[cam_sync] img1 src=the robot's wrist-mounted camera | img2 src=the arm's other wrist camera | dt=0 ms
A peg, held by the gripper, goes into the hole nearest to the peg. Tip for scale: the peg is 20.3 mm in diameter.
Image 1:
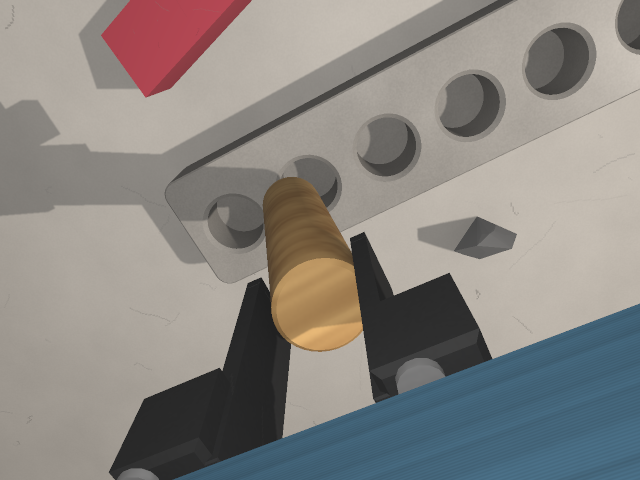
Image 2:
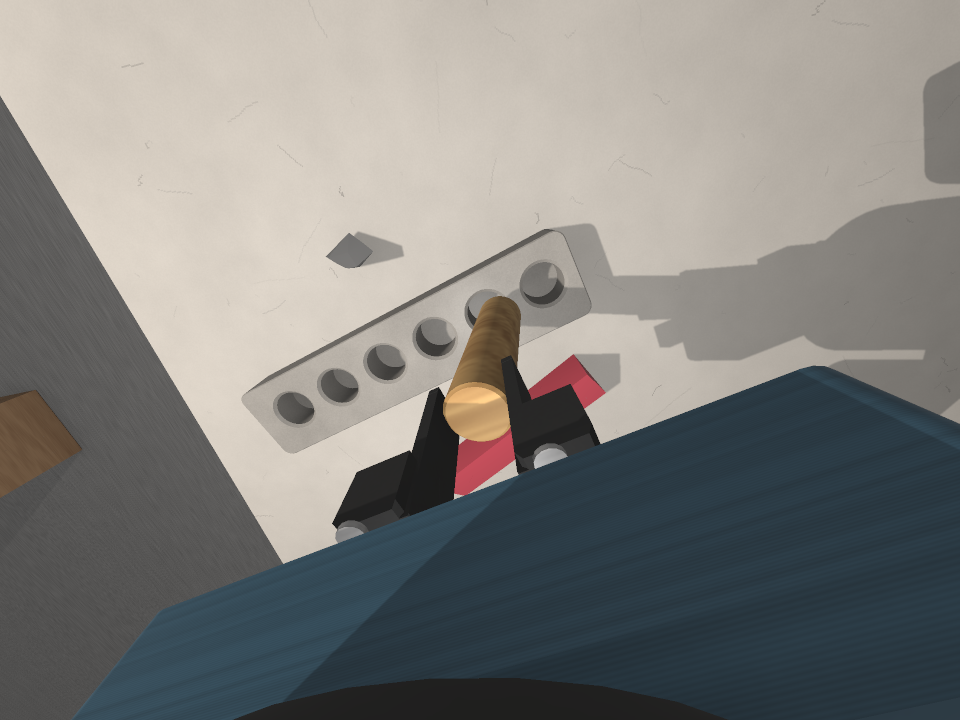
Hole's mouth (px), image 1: (308, 187)
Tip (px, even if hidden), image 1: (291, 204)
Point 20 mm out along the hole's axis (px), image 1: (307, 204)
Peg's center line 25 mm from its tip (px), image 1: (297, 224)
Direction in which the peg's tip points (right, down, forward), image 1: [-0.13, -0.31, 0.94]
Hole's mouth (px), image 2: (487, 312)
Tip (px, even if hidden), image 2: (500, 315)
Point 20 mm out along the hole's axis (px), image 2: (488, 323)
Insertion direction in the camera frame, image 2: [0.00, -0.38, 0.92]
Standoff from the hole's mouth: 14.0 mm
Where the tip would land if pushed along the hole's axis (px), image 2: (498, 308)
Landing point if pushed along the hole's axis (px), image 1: (293, 193)
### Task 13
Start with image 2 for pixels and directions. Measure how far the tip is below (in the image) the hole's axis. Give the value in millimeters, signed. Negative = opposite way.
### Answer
-2.1
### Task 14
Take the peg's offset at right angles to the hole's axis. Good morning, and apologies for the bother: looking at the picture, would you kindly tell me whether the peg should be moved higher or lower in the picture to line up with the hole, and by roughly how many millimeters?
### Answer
Lower, by 2.1 mm
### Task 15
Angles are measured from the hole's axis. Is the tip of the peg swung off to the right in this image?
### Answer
Yes.
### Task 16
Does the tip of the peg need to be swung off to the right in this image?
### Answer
No.
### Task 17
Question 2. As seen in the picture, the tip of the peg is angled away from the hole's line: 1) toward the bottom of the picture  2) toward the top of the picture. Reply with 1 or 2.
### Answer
2
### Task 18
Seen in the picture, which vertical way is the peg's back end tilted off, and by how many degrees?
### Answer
Down, 4°
